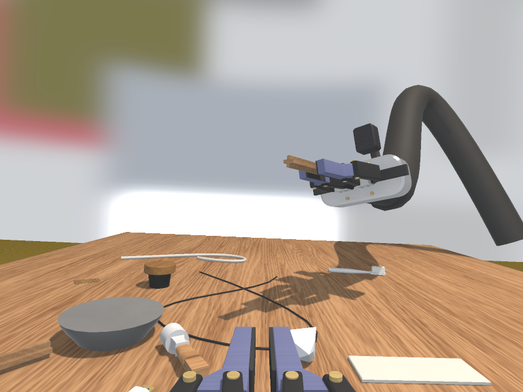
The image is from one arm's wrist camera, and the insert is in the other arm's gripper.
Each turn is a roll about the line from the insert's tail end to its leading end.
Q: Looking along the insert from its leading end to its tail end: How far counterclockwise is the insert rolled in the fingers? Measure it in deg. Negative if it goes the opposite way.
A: -13
